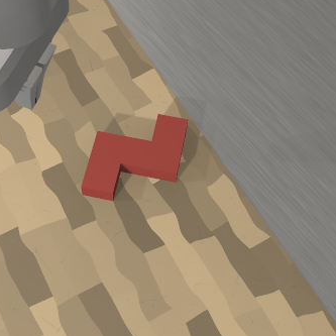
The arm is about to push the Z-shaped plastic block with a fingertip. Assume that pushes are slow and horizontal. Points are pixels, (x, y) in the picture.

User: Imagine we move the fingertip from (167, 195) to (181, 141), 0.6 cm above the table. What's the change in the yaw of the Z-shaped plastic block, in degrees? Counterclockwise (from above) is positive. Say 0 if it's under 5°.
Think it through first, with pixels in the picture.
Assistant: In the picture, it goes mostly up.
The center of mass is at (136, 156).
The push's line passes right of the center of mass.
Pushing up, right of the center of mass, turns it counterclockwise.
Answer: 42
